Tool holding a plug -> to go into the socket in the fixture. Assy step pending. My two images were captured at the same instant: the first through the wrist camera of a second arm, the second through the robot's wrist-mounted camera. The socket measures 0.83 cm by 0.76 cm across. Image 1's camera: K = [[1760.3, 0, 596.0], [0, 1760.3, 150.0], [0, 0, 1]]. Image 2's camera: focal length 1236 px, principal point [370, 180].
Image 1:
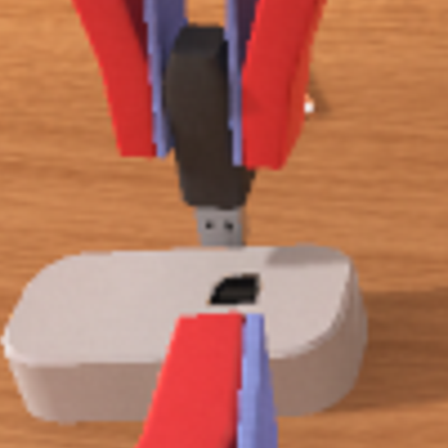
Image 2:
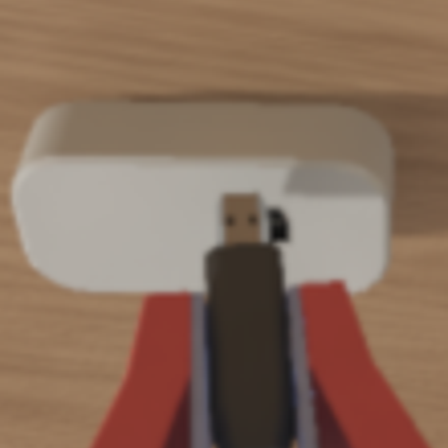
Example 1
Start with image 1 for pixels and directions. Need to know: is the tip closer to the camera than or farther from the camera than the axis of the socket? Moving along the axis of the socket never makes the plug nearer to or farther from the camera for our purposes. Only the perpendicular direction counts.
farther
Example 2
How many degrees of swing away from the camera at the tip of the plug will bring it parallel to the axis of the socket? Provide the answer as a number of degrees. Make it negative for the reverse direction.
-9
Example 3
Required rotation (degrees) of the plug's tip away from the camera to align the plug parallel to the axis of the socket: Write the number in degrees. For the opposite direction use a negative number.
-9
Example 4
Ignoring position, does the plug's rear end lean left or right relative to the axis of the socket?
right
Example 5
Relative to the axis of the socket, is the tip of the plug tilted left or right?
left
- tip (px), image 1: [227, 233]
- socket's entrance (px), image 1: [236, 290]
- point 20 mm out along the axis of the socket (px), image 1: [211, 201]
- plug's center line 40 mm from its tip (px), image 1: [202, 63]
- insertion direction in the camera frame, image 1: [0.10, 0.81, 0.58]
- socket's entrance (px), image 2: [263, 224]
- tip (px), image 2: [240, 207]
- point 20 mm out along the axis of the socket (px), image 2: [251, 316]
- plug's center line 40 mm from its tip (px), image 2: [254, 434]
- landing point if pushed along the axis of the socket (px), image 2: [244, 182]
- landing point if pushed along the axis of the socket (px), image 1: [234, 258]
